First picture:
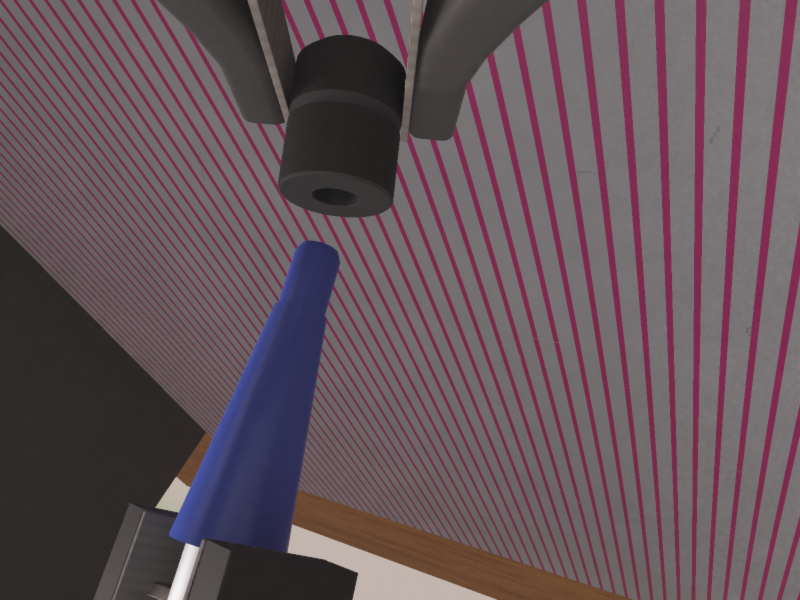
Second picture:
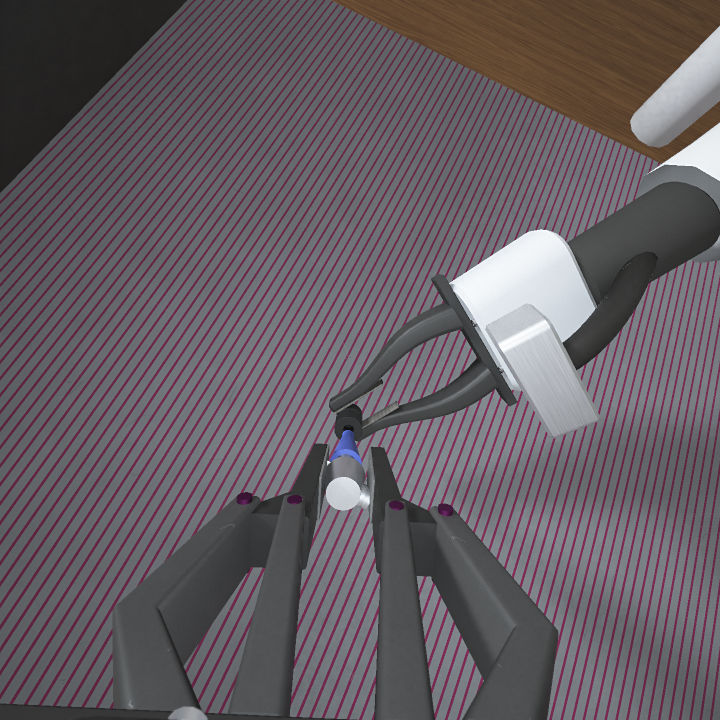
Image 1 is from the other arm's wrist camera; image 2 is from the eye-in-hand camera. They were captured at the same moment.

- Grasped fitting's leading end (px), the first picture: (320, 249)
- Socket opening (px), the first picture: (335, 197)
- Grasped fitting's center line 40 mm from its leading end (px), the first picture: (237, 519)
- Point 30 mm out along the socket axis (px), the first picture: (310, 388)
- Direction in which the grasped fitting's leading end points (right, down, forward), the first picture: [0.23, -0.92, 0.32]
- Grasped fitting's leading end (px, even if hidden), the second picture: (348, 434)
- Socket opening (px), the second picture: (348, 430)
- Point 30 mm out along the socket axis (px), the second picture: (346, 456)
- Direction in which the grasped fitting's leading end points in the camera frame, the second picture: [-0.01, -0.10, 1.00]
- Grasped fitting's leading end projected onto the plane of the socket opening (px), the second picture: (348, 427)
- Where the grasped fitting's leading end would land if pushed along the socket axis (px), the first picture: (327, 194)
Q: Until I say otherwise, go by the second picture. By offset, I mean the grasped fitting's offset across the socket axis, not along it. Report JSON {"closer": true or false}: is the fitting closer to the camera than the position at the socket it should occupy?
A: {"closer": true}
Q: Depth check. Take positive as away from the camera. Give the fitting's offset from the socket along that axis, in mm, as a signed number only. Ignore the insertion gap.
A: -1.6
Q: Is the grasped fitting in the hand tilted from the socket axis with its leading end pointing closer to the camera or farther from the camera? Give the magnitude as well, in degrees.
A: Farther, 10 degrees
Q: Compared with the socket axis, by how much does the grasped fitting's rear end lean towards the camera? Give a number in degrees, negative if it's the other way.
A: 10
